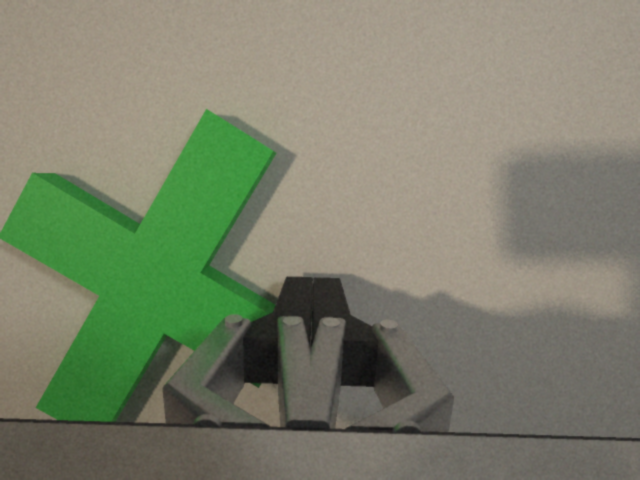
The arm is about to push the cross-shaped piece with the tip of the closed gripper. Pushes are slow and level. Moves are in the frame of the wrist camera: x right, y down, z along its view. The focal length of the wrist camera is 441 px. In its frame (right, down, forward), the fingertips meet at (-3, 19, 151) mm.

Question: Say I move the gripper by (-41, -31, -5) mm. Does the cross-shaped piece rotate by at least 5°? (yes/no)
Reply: yes

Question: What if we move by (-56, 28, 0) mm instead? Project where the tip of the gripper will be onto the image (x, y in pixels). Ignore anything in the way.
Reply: (149, 378)
